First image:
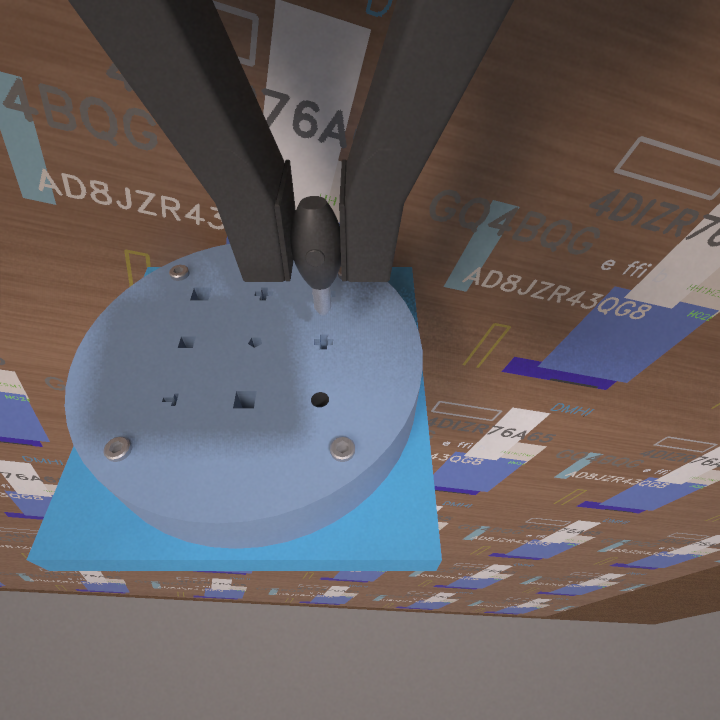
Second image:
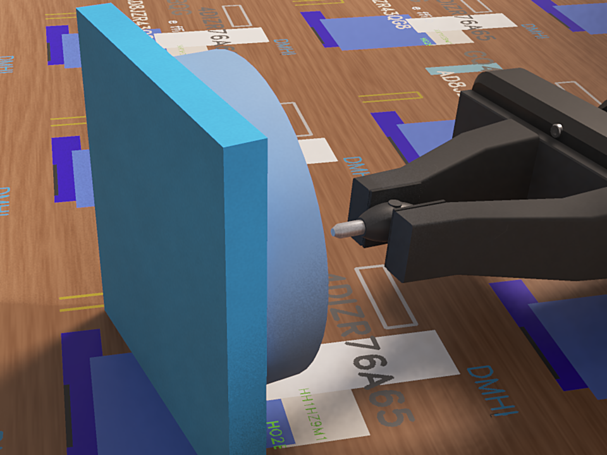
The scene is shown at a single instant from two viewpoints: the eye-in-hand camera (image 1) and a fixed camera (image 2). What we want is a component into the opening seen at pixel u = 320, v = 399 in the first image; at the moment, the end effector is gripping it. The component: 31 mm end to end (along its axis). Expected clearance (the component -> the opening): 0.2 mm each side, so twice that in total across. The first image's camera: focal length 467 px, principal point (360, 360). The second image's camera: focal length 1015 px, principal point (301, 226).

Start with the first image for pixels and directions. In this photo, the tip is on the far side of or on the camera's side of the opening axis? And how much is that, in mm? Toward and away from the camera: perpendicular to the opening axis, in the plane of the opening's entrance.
15.5 mm to the far side
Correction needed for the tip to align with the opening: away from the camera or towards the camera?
Towards
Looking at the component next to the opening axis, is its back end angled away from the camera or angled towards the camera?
Away
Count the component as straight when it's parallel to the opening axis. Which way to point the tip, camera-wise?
Away from the camera.
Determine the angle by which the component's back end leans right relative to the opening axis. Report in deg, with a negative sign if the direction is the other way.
-0.1
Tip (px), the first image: (323, 312)
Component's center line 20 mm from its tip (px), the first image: (317, 247)
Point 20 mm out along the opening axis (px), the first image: (314, 353)
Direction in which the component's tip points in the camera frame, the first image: [0.01, 0.68, 0.73]
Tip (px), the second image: (332, 232)
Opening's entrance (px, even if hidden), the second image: (278, 196)
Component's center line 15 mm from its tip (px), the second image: (375, 224)
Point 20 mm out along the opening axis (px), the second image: (340, 181)
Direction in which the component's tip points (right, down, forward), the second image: [-0.87, 0.16, -0.48]
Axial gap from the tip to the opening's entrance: 17.5 mm
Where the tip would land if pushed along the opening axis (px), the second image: (280, 246)
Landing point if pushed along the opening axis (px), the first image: (327, 353)
